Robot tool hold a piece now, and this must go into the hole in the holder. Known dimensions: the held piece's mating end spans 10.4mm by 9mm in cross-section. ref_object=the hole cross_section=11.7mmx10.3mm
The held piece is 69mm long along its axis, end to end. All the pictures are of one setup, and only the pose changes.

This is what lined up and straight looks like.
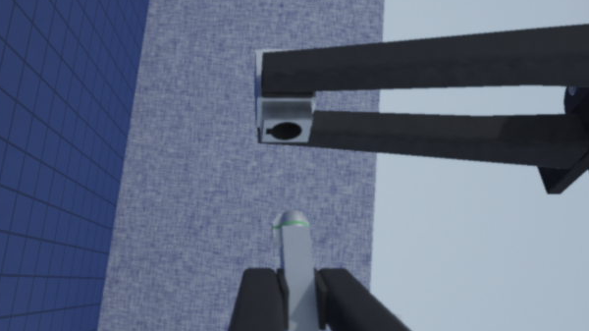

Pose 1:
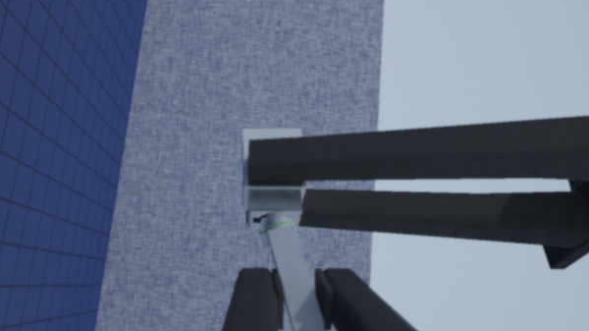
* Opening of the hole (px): [274, 220]

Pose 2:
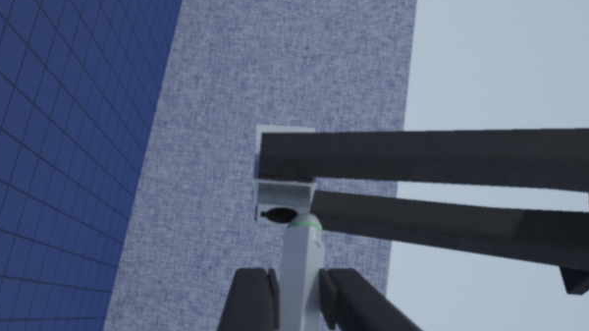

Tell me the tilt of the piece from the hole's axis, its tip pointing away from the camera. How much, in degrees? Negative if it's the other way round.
4
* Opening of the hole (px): [282, 215]

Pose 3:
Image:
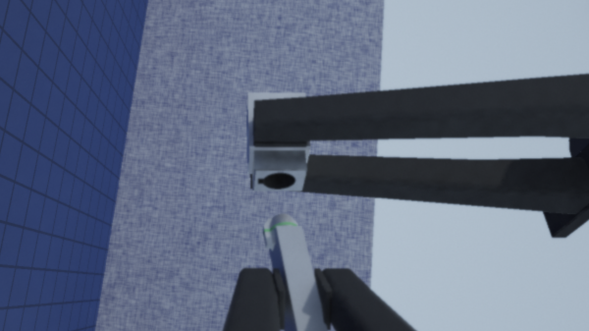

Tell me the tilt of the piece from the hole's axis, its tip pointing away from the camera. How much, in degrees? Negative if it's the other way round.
8
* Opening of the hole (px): [279, 181]

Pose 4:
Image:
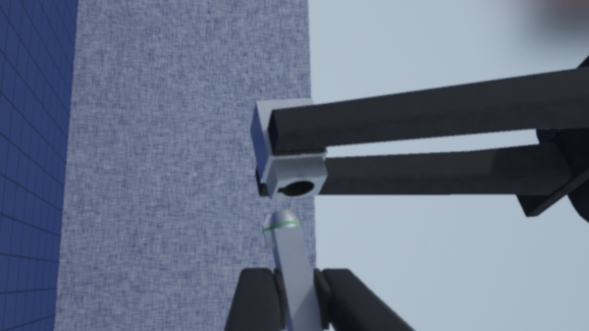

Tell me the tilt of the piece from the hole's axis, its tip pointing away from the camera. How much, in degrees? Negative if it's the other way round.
-4
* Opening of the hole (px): [298, 188]
